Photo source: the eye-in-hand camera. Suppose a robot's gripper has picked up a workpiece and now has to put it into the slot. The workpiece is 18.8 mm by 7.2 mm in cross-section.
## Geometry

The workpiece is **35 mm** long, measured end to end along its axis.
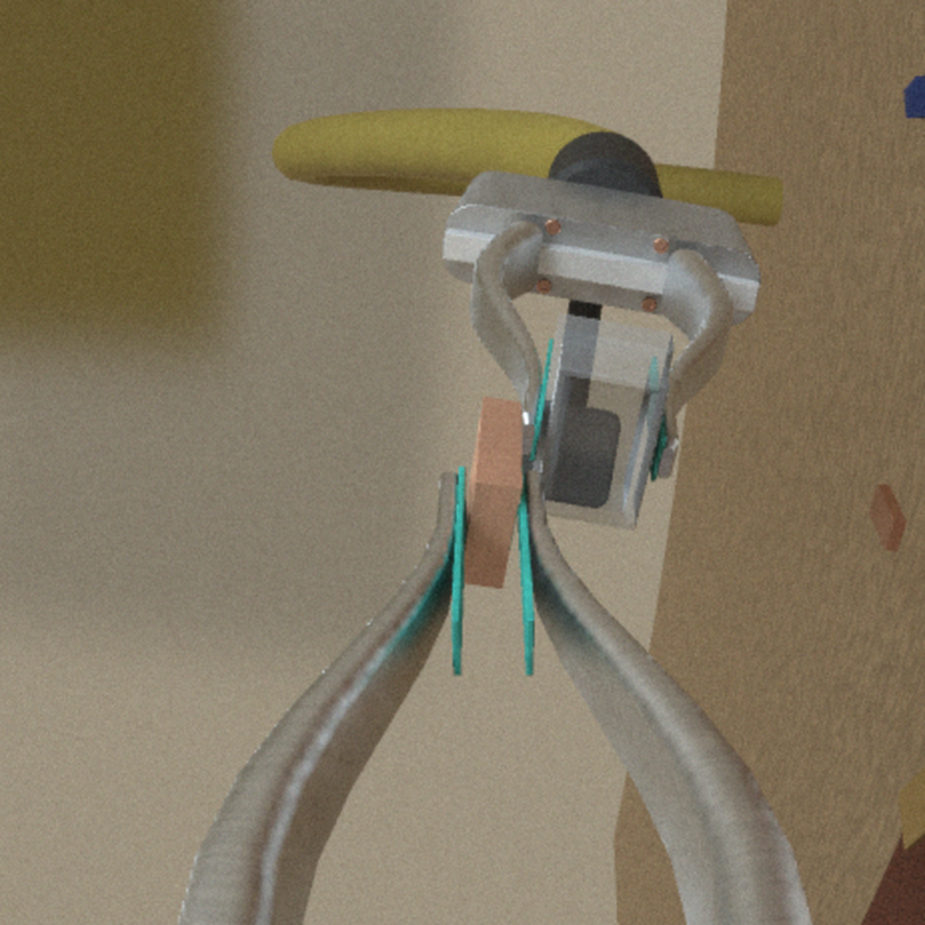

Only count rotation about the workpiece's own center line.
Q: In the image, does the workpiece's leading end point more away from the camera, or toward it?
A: away
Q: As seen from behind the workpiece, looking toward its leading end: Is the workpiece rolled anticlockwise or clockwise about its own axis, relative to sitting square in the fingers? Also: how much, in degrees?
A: clockwise, 9°
